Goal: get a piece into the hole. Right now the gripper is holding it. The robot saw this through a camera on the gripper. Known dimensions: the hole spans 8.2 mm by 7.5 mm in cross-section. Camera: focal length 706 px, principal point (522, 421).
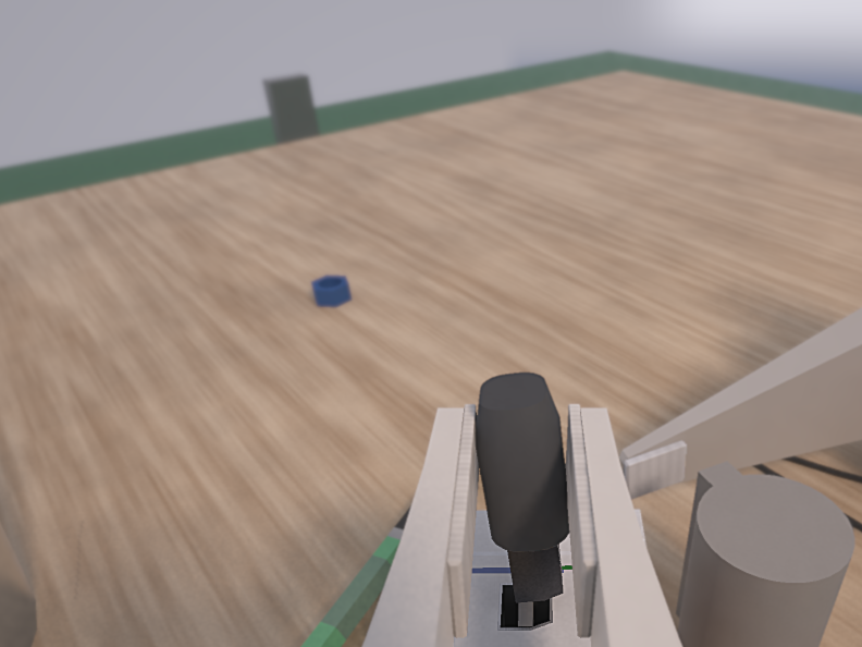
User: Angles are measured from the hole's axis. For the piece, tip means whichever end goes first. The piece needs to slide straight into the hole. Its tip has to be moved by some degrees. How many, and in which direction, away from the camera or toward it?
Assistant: 7 degrees, away from the camera.
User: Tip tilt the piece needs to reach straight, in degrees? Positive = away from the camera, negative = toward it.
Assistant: +7°
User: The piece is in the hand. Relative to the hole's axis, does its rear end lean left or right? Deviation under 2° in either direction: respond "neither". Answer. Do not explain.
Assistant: left
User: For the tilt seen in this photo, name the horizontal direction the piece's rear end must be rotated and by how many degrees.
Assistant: Right, 5°
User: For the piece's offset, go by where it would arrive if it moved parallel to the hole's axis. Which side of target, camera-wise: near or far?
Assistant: Far.
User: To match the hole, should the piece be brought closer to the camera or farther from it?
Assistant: Closer
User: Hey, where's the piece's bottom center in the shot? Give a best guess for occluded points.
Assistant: (539, 583)
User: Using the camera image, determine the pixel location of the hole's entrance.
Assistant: (525, 606)
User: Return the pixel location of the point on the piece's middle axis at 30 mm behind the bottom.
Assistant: (516, 418)
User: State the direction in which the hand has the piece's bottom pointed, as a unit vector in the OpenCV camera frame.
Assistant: [0.12, 0.86, 0.50]
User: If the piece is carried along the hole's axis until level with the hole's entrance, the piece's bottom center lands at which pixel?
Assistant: (539, 594)
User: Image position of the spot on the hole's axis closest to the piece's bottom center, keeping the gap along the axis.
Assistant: (525, 595)
